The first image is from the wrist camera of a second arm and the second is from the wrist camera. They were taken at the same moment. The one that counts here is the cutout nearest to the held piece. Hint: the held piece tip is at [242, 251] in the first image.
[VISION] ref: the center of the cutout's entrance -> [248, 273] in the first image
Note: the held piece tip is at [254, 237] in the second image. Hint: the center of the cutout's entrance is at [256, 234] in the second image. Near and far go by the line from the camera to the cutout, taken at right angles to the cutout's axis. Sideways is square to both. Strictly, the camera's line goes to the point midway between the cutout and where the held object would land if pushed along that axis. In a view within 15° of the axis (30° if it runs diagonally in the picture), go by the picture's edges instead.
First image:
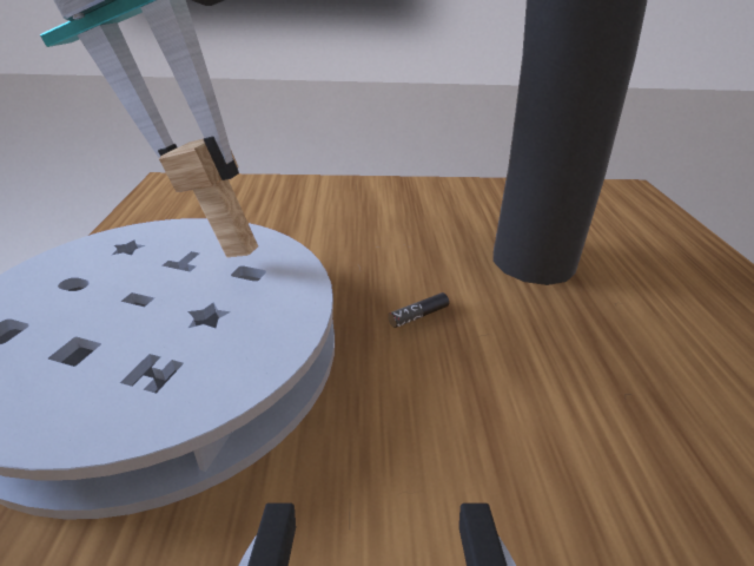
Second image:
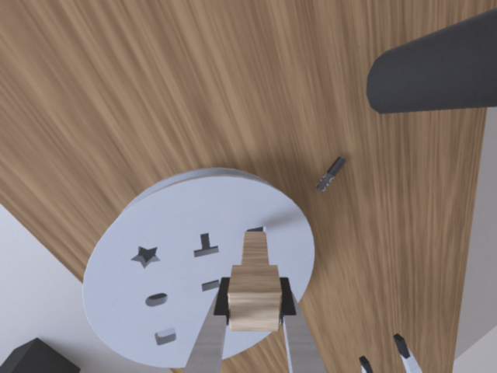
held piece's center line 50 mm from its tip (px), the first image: [205, 174]
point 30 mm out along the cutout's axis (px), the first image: [241, 230]
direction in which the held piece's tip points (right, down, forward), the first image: [0.27, 0.83, 0.48]
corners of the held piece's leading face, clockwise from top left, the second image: [243, 231], [266, 231], [265, 244], [243, 244]
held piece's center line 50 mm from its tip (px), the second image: [254, 286]
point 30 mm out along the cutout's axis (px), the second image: [268, 254]
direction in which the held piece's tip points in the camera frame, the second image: [0.00, -0.31, 0.95]
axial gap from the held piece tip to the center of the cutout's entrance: 12 mm
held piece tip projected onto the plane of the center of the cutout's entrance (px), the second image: [250, 230]
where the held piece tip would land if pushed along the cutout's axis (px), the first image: [245, 267]
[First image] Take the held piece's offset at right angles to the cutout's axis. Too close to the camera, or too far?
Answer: Too far.
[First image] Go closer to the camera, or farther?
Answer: Closer.
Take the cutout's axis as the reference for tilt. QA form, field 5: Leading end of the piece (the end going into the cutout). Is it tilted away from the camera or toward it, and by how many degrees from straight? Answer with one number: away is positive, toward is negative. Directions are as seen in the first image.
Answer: -10°
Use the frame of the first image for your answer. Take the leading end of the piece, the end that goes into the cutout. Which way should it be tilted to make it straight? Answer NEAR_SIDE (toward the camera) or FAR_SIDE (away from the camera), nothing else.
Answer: FAR_SIDE
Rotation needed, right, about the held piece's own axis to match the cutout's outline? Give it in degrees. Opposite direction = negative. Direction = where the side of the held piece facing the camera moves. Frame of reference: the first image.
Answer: +2
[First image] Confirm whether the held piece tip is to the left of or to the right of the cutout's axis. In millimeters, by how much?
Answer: left, 1 mm
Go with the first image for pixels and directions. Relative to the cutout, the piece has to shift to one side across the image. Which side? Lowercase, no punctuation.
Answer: right
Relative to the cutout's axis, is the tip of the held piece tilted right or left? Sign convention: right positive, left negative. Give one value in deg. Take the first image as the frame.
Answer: +15
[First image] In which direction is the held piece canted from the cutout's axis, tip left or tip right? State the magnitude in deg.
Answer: right, 15 deg
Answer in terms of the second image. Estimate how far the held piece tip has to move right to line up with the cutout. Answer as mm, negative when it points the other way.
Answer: +3
